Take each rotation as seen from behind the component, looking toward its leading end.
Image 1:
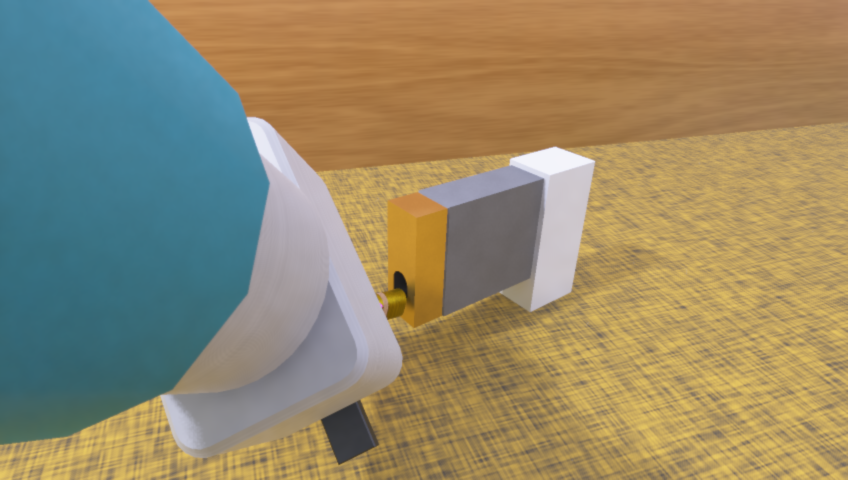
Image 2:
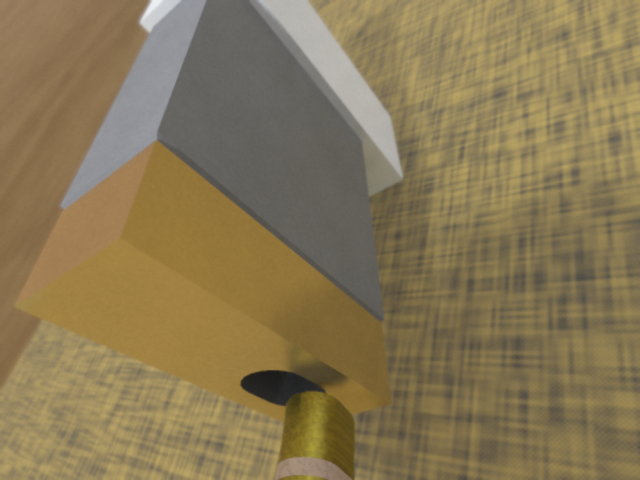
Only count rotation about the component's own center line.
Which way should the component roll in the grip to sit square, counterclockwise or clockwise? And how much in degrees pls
28 degrees clockwise
